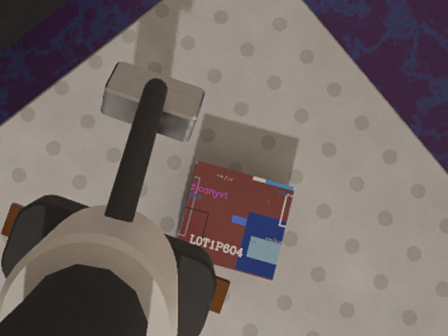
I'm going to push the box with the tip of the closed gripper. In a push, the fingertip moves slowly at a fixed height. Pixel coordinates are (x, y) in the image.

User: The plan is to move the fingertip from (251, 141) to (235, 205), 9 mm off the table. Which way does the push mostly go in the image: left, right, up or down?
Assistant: down

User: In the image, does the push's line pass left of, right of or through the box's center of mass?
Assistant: Through it

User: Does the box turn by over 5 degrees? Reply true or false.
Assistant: false
